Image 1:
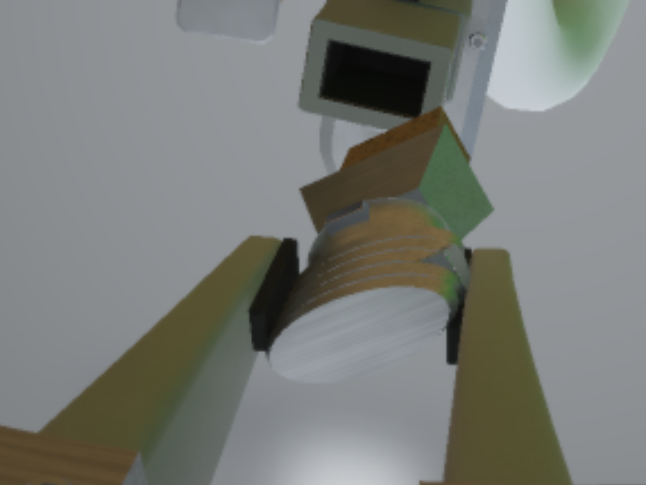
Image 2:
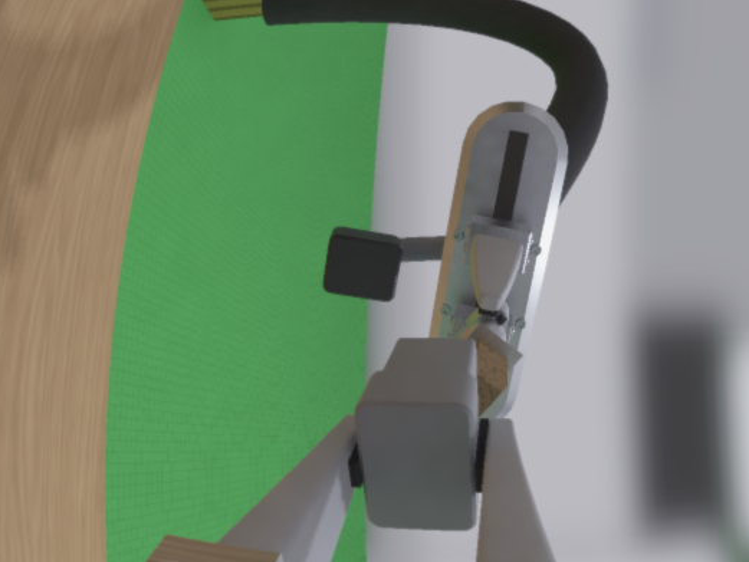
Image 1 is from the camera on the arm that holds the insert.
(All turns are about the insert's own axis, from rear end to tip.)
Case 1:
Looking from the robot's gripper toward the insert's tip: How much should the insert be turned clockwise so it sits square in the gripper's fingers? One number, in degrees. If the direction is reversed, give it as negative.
+28

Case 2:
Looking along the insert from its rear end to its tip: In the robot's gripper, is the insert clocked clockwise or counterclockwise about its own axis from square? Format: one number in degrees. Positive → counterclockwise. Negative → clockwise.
+28

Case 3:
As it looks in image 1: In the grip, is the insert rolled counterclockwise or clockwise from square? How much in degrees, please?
28° counterclockwise
